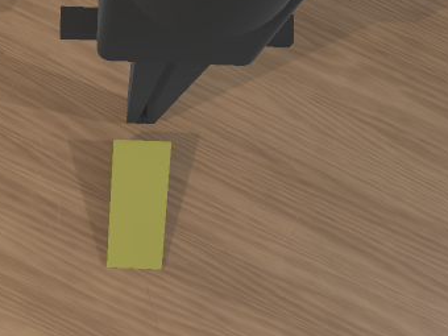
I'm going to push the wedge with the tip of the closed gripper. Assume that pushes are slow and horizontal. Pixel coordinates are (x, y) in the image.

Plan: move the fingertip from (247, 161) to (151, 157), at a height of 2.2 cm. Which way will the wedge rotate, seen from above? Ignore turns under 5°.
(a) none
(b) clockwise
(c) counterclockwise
c
